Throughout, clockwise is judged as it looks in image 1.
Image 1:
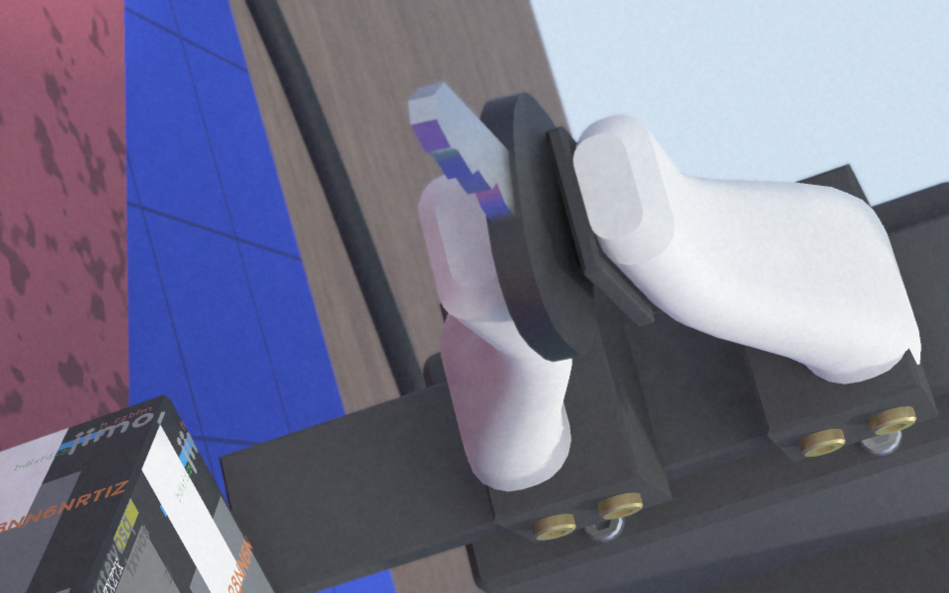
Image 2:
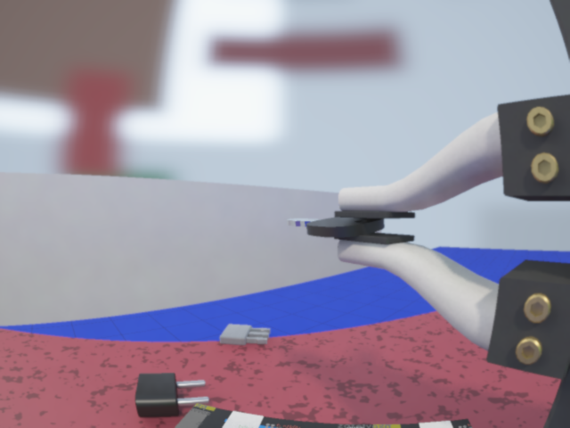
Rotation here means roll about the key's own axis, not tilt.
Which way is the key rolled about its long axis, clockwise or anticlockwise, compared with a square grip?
clockwise

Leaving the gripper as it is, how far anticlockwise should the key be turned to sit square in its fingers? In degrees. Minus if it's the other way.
7.7
